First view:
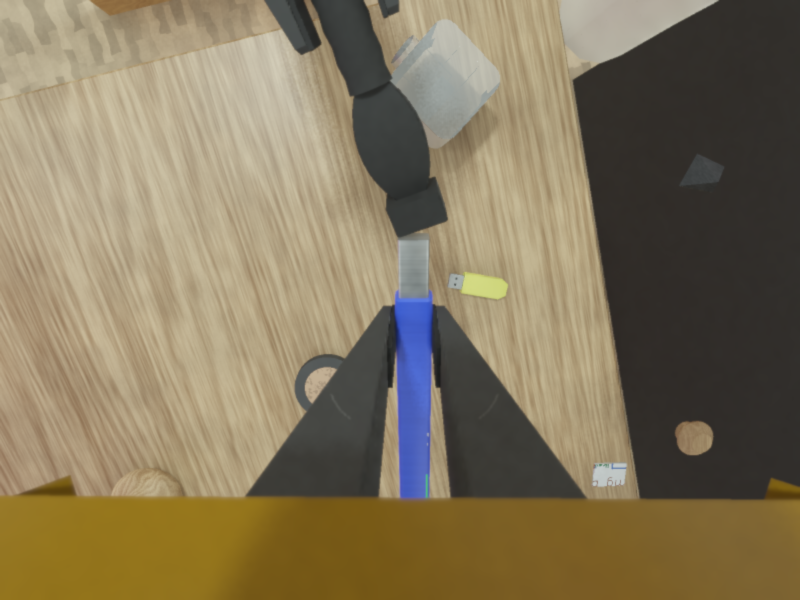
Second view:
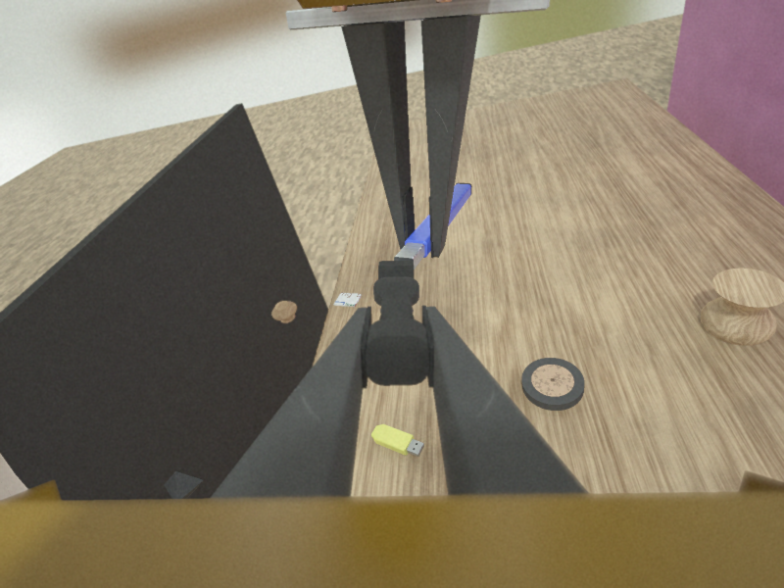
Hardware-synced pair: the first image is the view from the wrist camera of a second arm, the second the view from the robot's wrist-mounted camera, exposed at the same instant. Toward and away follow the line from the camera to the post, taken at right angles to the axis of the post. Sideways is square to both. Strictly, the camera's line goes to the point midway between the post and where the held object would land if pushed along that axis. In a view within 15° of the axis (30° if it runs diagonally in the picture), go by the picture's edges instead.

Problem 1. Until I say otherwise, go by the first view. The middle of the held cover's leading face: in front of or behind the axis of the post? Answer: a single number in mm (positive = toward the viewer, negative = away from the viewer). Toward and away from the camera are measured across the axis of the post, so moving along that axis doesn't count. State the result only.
-3.3

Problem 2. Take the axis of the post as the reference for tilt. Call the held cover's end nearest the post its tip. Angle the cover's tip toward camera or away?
toward

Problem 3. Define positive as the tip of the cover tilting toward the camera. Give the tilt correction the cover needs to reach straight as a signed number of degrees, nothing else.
10

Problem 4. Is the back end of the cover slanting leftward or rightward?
It slants leftward.

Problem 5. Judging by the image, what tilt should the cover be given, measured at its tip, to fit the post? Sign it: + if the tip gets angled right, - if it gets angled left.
-19°
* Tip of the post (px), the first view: (413, 236)
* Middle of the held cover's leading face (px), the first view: (421, 220)
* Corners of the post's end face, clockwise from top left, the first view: (397, 233), (428, 233), (429, 240), (397, 240)
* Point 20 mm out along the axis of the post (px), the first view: (413, 157)
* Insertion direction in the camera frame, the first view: [0.01, 0.90, 0.44]
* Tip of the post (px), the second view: (403, 264)
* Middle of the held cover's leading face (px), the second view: (396, 274)
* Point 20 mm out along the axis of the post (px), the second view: (386, 285)
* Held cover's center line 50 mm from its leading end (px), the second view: (396, 321)
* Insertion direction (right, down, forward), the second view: [0.33, -0.44, 0.83]
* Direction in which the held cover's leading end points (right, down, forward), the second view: [0.00, -0.32, 0.95]
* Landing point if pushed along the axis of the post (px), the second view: (398, 270)
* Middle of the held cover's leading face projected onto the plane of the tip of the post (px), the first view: (421, 232)
